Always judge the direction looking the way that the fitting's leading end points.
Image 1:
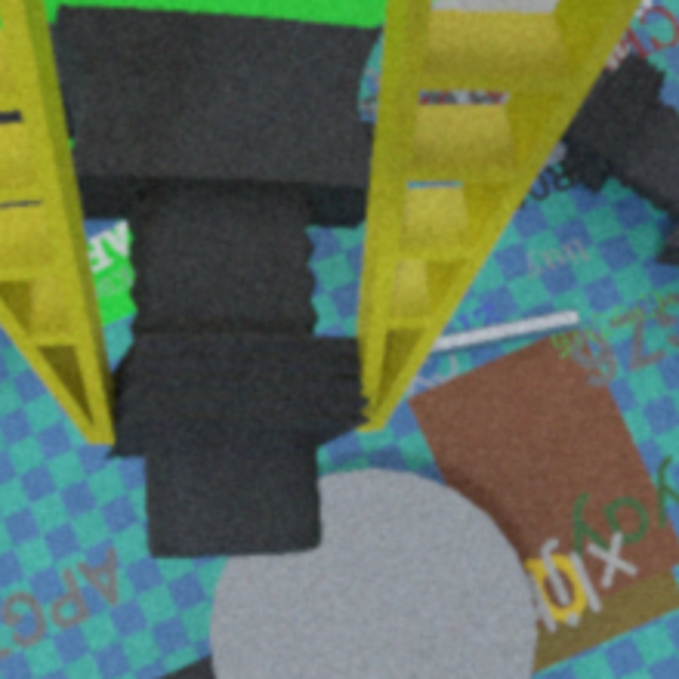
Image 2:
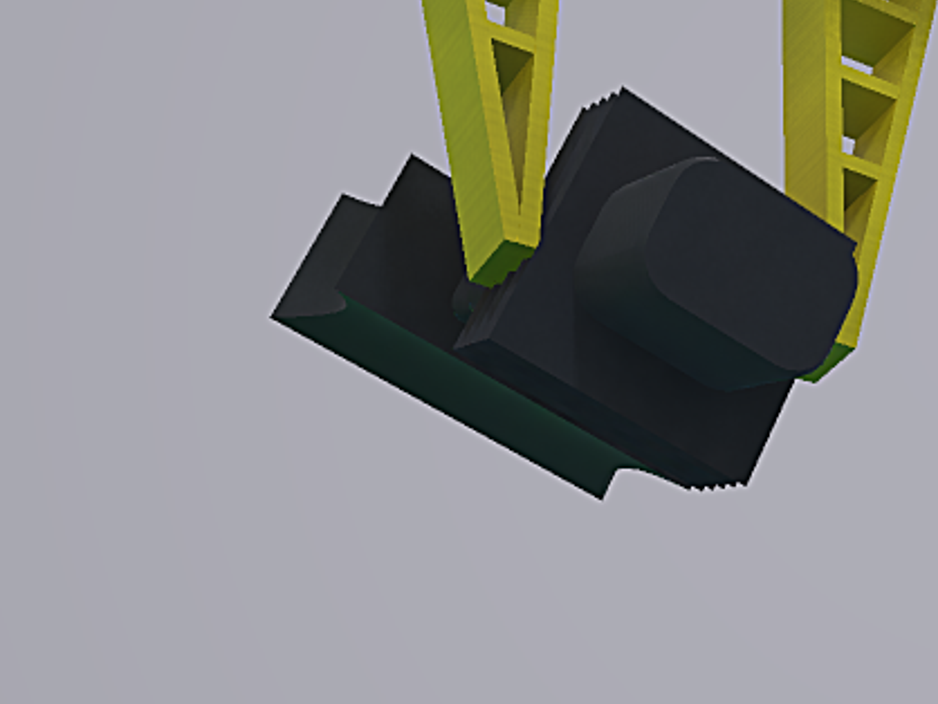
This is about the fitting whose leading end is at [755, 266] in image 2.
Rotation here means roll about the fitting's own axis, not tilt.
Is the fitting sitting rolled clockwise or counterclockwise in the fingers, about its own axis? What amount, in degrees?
counterclockwise, 14.4°
